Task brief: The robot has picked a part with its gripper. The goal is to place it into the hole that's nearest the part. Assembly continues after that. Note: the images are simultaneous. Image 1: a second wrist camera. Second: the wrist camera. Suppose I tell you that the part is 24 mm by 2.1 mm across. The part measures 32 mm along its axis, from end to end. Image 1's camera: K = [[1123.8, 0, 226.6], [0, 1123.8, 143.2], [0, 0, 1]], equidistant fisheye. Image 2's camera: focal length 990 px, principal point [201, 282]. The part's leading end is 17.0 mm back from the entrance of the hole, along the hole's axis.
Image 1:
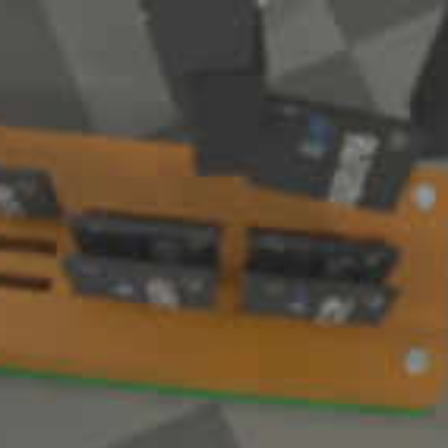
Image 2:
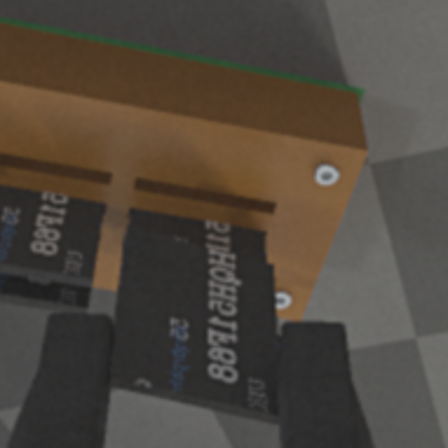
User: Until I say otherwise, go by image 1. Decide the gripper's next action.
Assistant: Twist the part 6° anticlockwise, as seen from its back end. Shift the part 1.6 mm to the right and 2.0 mm nearer to the camera. Then push it straight in.

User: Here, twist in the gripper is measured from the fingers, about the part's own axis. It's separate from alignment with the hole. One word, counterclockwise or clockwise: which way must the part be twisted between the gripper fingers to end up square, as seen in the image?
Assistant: counterclockwise

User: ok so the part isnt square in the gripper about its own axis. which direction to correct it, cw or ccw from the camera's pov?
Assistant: ccw
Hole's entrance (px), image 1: [316, 239]
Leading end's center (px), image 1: [320, 194]
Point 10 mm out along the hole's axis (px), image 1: [322, 222]
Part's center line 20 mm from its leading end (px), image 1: [334, 147]
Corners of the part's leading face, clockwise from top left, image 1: [248, 174], [394, 203], [392, 215], [246, 186]
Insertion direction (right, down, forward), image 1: [-0.02, 0.36, 0.93]
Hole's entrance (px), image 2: [205, 196]
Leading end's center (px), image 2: [199, 249]
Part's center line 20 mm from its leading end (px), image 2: [197, 338]
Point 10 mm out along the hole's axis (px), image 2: [204, 233]
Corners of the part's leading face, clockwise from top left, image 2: [127, 224], [274, 263], [269, 273], [123, 235]
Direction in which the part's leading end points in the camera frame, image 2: [0.02, -0.66, 0.75]
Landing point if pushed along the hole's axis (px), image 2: [202, 184]
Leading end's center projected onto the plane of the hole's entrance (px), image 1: [311, 225]

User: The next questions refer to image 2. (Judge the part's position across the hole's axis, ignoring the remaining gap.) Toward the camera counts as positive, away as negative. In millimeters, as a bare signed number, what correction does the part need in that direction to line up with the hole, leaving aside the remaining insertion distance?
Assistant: -2.5

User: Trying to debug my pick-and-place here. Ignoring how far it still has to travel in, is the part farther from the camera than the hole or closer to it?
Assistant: Closer
